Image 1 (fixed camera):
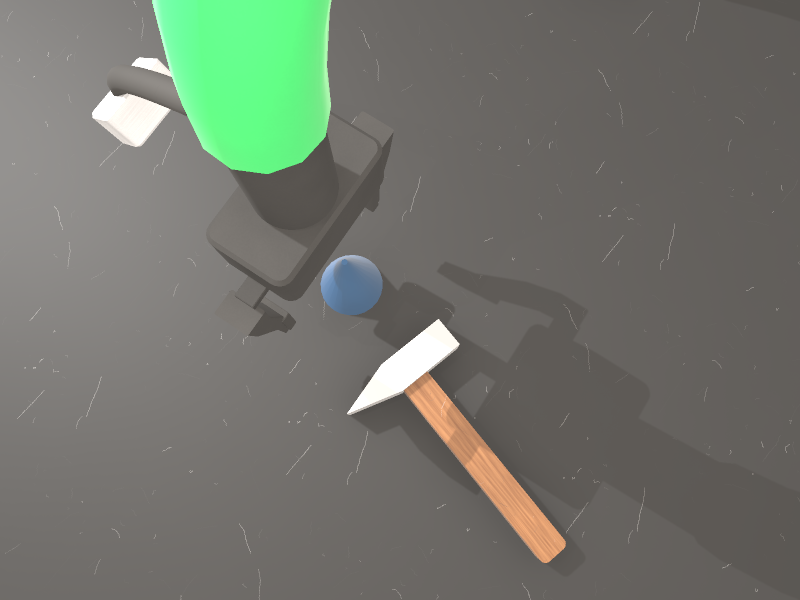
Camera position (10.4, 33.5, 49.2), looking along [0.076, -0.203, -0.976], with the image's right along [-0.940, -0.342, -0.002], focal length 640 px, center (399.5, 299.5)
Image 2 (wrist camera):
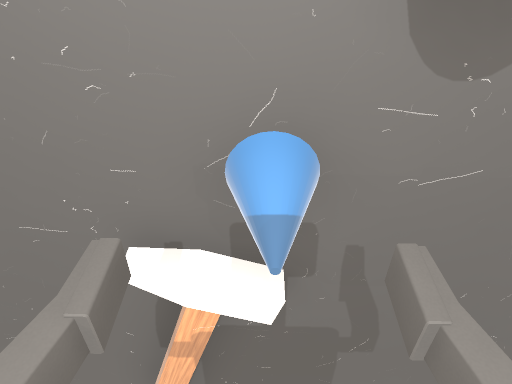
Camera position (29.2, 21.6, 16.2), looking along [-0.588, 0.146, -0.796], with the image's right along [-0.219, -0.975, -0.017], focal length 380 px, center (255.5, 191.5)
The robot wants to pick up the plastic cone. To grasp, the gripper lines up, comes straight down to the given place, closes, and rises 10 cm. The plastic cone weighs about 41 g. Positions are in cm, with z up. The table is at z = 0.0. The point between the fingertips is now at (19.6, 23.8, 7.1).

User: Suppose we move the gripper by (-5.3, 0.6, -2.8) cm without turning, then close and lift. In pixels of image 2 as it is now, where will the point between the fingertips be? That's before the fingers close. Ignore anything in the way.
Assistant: (269, 292)

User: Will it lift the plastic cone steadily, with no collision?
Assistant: No

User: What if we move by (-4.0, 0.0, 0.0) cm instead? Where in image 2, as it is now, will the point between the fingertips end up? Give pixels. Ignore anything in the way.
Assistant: (279, 326)

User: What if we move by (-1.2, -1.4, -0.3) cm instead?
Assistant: (303, 271)

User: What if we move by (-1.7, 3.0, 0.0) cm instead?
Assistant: (192, 299)

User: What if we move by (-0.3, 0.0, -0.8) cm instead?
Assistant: (260, 250)

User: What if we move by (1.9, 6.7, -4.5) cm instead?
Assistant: (100, 176)
